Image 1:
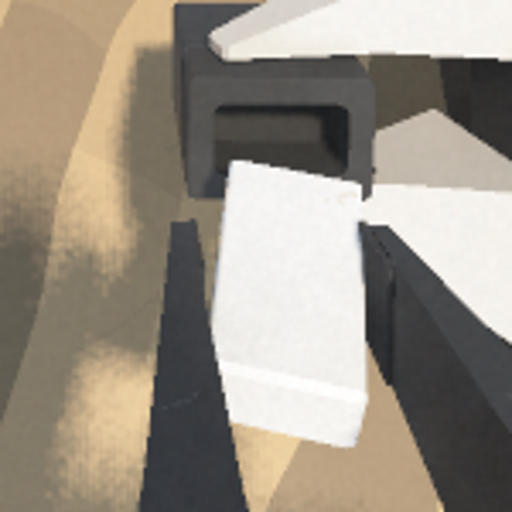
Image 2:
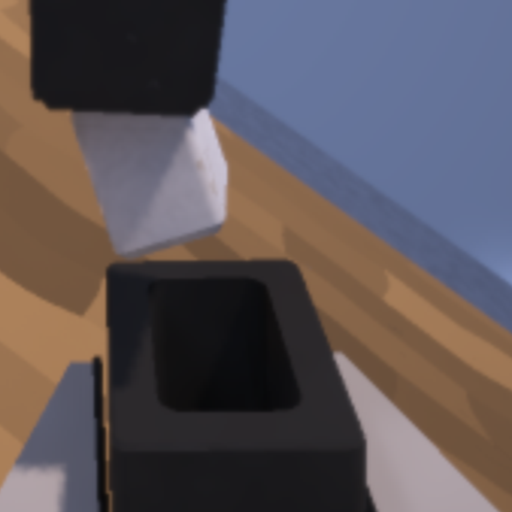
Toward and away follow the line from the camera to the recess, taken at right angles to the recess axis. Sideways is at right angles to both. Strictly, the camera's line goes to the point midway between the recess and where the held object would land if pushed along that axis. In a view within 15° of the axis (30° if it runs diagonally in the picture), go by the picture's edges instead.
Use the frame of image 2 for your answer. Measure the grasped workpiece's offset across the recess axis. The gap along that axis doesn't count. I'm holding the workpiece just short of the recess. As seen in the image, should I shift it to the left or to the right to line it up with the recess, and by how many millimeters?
To the right, 3.1 mm
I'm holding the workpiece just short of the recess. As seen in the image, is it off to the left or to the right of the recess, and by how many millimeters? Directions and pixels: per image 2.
To the left, 3.1 mm
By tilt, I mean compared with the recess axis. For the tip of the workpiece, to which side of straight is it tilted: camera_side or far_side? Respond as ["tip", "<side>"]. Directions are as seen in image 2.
["tip", "camera_side"]
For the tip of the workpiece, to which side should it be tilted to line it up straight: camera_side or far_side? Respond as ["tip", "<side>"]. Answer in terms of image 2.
["tip", "far_side"]
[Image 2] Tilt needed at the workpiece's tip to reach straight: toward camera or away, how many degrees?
Away, 9°
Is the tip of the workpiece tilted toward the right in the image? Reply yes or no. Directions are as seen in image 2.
yes
